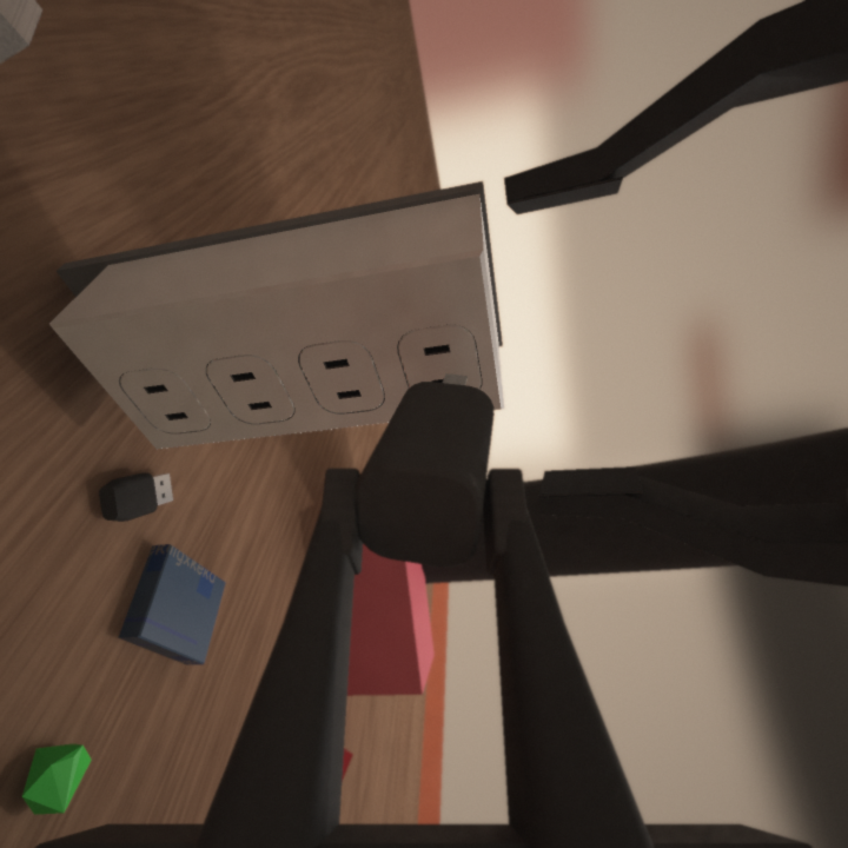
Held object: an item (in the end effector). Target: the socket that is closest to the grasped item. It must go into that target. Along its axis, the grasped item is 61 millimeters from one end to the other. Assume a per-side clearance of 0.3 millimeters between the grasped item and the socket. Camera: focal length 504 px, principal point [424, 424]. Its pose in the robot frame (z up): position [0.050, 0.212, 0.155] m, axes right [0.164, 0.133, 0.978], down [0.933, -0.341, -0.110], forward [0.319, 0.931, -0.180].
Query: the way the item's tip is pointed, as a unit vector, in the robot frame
[-0.10, 0.99, 0.07]

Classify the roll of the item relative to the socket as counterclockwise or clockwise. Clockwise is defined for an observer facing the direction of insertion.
Clockwise

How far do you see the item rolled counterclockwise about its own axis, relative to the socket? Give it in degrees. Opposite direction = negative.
-12
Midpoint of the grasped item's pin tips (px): [455, 396]

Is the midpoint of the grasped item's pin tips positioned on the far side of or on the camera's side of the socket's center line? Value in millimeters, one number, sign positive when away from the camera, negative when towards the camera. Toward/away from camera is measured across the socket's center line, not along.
4

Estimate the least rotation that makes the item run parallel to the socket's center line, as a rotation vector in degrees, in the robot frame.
[-3, -2, 19]
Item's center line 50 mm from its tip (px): [425, 489]
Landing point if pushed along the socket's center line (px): [455, 377]
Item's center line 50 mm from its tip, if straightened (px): [453, 542]

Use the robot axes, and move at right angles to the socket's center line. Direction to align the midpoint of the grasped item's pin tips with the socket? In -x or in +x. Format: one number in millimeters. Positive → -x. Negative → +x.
4

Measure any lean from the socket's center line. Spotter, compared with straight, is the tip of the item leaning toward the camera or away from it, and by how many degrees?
Away from the camera, 18°

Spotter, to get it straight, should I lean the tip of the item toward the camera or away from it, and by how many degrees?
Toward the camera, 18°
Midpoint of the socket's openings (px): [440, 366]

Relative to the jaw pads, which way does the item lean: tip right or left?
Right
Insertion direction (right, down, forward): [0.05, -0.71, 0.70]
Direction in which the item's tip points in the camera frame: [0.18, -0.44, 0.88]
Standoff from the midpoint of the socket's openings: 9 mm
